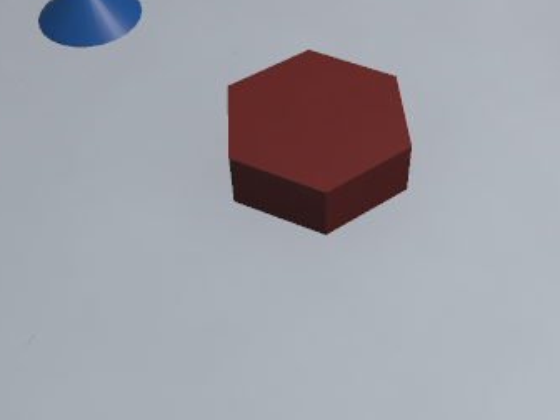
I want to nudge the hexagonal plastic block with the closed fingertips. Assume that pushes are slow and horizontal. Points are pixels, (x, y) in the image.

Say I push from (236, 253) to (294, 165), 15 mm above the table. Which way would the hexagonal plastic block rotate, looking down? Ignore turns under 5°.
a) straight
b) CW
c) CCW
a
